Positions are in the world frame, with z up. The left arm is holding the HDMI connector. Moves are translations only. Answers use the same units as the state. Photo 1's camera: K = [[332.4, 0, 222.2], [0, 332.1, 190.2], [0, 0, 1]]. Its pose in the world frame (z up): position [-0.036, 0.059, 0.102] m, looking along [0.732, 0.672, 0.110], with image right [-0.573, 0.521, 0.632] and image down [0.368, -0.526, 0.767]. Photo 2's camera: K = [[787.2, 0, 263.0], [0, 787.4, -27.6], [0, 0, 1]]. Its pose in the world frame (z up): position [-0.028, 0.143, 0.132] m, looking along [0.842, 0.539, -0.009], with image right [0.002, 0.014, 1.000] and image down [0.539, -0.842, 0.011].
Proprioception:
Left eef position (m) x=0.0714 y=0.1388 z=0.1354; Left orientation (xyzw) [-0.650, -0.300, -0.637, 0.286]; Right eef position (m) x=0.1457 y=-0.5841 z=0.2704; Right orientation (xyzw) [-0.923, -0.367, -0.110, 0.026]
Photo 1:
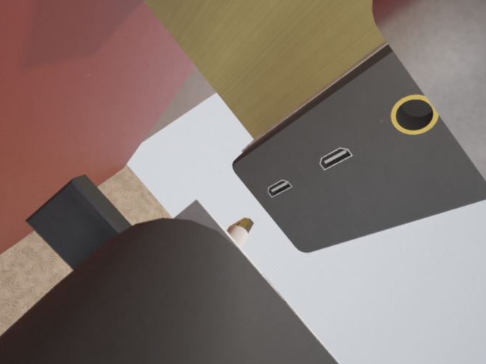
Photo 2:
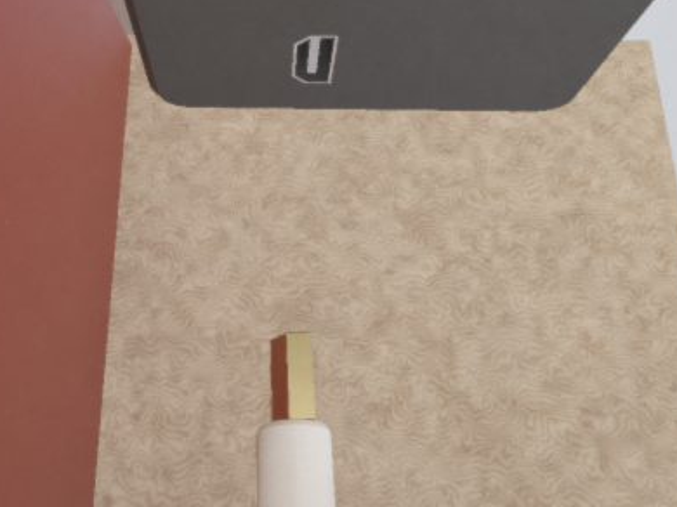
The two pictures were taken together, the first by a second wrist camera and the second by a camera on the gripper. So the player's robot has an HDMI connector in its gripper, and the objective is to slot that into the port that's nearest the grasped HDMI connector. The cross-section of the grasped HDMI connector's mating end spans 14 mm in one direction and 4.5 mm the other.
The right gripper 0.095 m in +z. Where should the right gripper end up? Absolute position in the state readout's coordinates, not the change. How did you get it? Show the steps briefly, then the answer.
Now at x=0.1457 y=-0.5841 z=0.2704
Move by x=0.0000 y=0.0000 z=0.0950
x: 0.1457 + 0.0000 = 0.1457
y: -0.5841 + 0.0000 = -0.5841
z: 0.2704 + 0.0950 = 0.3654
So: x=0.1457 y=-0.5841 z=0.3654
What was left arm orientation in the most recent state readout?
[-0.650, -0.300, -0.637, 0.286]
